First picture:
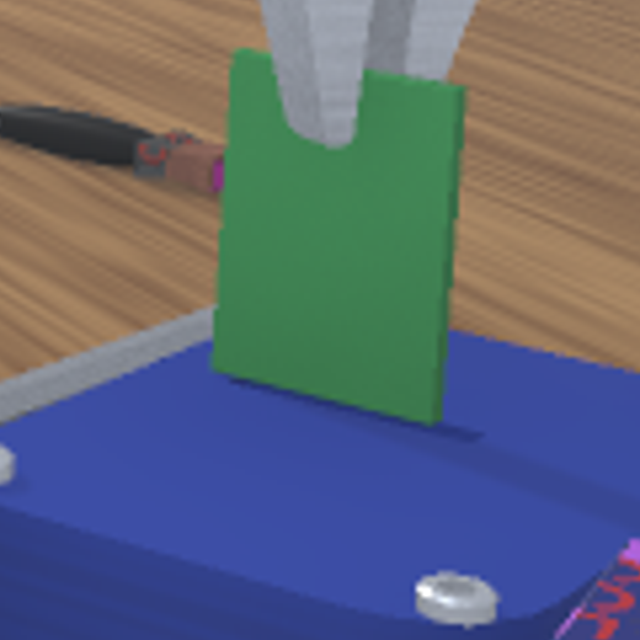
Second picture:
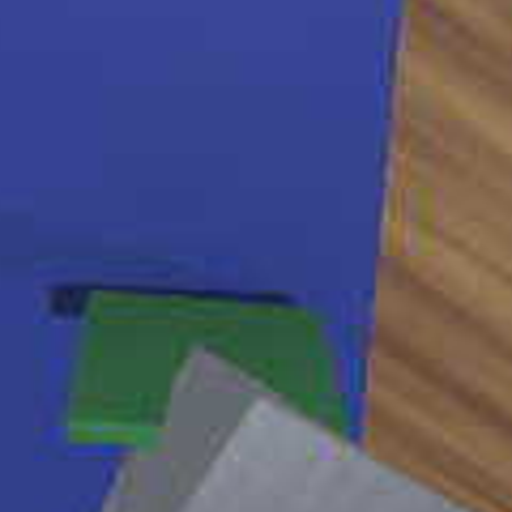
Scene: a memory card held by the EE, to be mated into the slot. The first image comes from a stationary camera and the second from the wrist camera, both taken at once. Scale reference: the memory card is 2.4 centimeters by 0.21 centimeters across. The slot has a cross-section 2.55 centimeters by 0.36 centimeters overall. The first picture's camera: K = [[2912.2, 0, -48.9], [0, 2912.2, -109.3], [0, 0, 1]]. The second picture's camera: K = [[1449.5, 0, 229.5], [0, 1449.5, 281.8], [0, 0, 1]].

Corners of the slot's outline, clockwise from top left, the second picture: [49, 282], [293, 294], [291, 325], [49, 314]
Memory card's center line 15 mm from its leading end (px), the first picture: [334, 243]
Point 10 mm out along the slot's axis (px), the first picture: [363, 305]
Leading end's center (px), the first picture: [323, 396]
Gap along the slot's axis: 0.3 mm
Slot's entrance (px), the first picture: [354, 407]
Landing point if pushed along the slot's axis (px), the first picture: [323, 399]
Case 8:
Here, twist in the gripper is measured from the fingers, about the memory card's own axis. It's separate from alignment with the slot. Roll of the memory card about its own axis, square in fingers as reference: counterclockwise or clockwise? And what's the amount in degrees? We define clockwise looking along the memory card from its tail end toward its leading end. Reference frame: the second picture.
26° counterclockwise
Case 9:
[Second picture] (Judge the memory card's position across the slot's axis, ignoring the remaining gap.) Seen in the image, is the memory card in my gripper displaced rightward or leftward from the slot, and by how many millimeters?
Rightward, 3.4 mm
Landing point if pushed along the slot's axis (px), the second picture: [203, 306]
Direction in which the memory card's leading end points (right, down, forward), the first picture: [-0.05, 0.99, 0.13]
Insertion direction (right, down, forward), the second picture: [-0.01, -0.34, 0.94]
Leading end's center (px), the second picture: [203, 307]
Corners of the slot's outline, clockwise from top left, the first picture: [227, 382], [245, 374], [486, 434], [471, 443]
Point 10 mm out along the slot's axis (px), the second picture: [168, 340]
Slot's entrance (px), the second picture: [171, 304]
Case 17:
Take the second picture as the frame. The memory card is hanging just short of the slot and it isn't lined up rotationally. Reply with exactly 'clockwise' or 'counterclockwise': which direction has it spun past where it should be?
clockwise
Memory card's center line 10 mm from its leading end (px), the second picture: [204, 343]
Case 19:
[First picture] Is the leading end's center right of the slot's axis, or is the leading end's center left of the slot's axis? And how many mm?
3.0 mm left
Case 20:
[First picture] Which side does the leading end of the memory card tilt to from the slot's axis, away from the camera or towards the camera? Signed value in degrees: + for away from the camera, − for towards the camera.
0
